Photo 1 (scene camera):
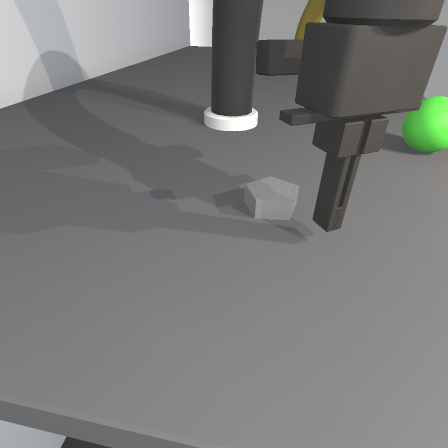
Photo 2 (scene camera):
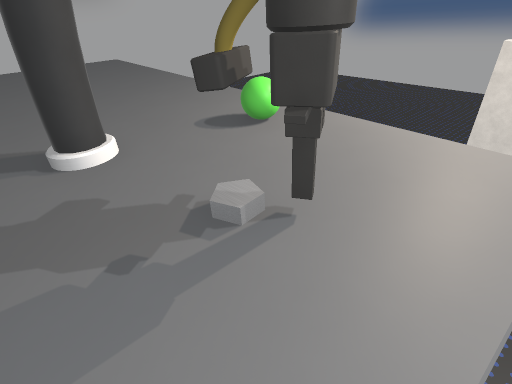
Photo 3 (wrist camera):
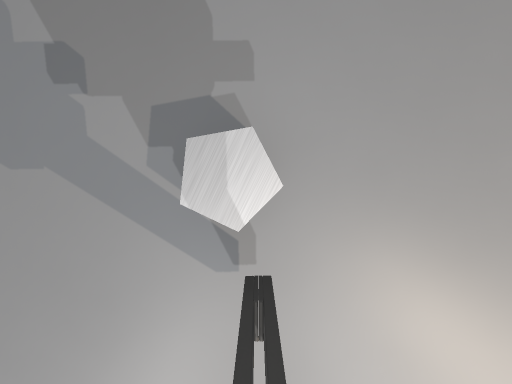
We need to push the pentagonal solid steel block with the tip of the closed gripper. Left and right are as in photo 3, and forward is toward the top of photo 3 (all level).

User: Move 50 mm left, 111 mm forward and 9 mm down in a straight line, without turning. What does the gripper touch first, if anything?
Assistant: The pentagonal solid steel block
